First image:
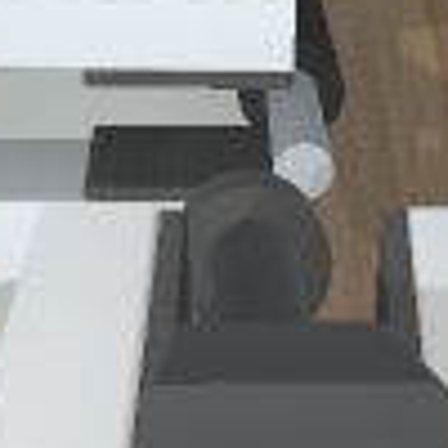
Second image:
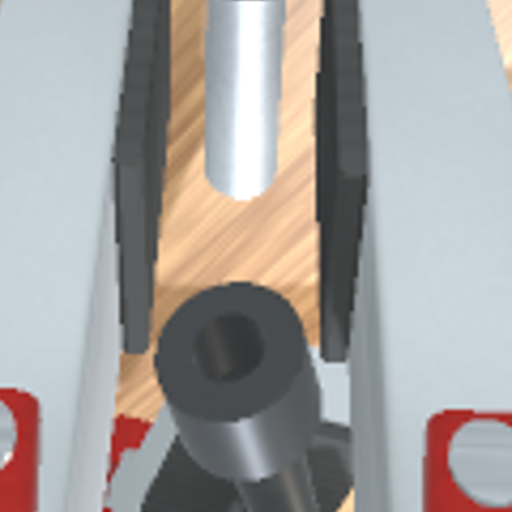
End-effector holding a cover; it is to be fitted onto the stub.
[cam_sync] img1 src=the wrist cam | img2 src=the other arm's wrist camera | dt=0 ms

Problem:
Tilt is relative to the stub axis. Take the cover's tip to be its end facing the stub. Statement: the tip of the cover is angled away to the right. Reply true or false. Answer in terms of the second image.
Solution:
false
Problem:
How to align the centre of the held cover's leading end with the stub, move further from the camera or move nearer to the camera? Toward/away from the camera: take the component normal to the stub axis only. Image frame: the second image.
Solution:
Further
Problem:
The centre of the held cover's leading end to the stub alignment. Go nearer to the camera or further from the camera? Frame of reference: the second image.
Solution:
Further
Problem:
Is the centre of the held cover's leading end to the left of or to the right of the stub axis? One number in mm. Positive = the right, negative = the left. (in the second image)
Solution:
-0.6
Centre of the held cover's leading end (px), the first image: (248, 242)
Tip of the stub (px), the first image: (304, 171)
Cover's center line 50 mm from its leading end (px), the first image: (275, 394)
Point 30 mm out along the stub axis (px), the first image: (322, 285)
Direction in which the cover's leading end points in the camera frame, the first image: [-0.02, -0.07, 1.00]
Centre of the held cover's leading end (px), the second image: (228, 347)
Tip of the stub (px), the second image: (240, 169)
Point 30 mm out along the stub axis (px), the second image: (234, 348)
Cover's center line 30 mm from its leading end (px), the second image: (280, 499)
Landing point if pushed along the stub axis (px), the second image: (232, 227)
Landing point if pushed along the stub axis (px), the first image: (244, 174)
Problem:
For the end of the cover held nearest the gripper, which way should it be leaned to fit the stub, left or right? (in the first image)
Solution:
left
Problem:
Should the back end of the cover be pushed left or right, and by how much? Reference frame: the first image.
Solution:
Left, 2.3°
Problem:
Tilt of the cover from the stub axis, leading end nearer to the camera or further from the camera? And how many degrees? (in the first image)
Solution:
Further, 12.4°
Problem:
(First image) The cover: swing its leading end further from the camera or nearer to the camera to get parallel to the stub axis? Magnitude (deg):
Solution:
Nearer, 12.4°
